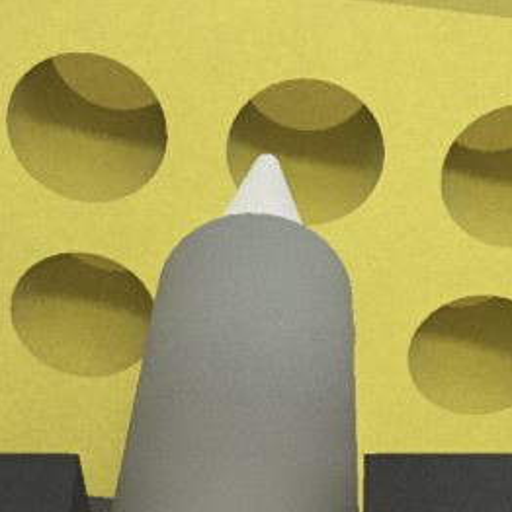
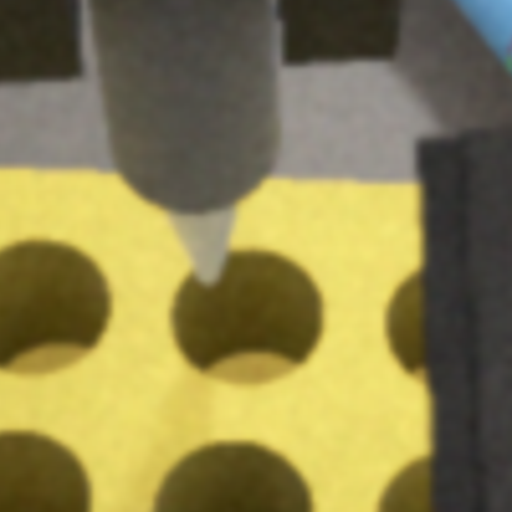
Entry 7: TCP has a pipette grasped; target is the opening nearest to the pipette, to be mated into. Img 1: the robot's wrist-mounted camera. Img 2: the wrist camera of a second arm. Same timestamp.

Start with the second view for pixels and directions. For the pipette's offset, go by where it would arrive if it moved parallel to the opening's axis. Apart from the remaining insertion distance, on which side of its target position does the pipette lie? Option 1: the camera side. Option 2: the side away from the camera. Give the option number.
2
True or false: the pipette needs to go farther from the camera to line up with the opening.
False
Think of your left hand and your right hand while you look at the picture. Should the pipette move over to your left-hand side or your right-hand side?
It should move over to the right-hand side.
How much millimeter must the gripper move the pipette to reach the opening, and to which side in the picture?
3.0 mm to the right
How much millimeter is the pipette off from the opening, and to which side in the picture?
3.0 mm to the left
